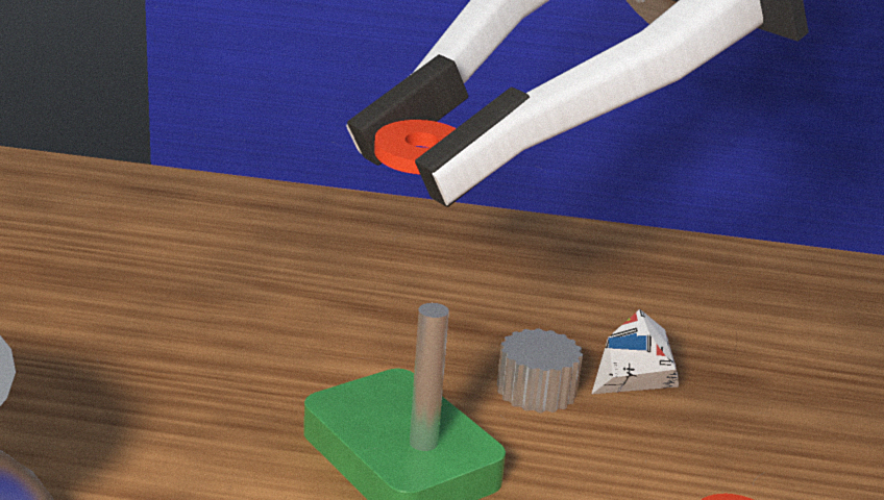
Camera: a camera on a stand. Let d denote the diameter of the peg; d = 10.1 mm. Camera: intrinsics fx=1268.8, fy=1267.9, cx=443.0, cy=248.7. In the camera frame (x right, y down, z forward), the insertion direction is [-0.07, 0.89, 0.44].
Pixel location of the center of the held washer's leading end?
[420, 153]

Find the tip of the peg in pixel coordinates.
[433, 310]

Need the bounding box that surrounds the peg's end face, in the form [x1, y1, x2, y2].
[418, 302, 448, 317]

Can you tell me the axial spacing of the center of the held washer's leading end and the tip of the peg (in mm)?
52.6 mm

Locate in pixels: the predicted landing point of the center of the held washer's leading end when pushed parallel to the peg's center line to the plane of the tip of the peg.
[411, 298]

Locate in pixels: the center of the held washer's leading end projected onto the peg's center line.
[444, 163]

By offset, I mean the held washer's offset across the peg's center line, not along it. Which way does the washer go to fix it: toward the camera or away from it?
Toward the camera, 7.3 mm.

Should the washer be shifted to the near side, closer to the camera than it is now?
Yes

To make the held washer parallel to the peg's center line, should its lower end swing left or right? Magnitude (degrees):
0 degrees

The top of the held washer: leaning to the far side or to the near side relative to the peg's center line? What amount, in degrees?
Near side, 5 degrees

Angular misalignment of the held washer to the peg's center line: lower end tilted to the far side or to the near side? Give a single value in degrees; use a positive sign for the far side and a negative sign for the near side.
5
